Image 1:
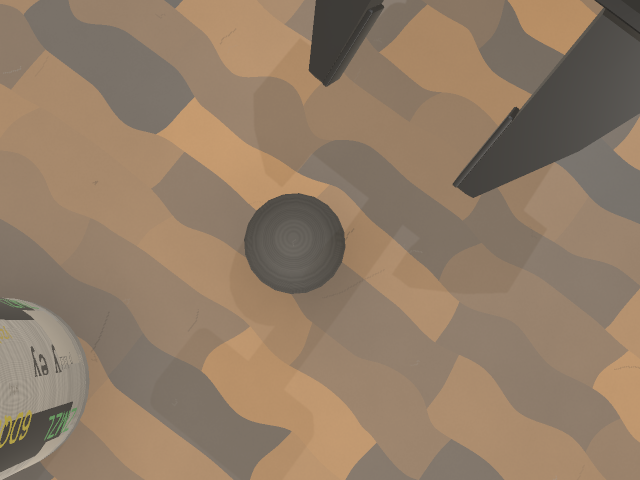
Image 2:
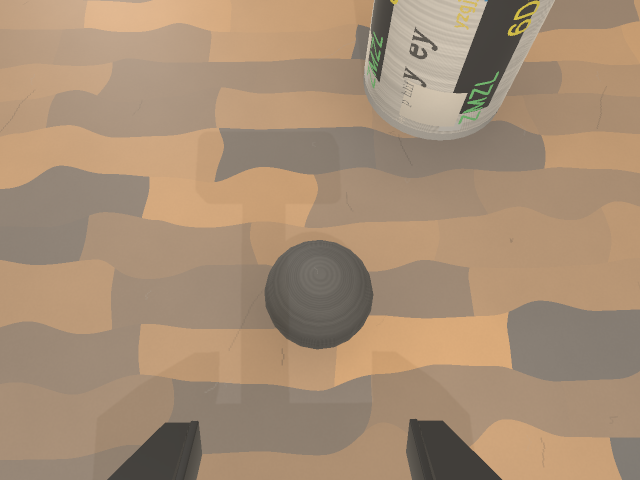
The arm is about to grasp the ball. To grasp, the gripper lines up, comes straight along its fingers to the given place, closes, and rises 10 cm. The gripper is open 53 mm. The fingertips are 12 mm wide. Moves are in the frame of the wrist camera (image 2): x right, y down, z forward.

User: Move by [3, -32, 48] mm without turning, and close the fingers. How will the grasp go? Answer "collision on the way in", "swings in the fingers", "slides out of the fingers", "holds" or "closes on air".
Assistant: holds

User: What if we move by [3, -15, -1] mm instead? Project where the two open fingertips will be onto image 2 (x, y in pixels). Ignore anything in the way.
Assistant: [212, 379] and [420, 378]

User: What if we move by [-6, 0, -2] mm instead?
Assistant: [173, 439] and [383, 437]
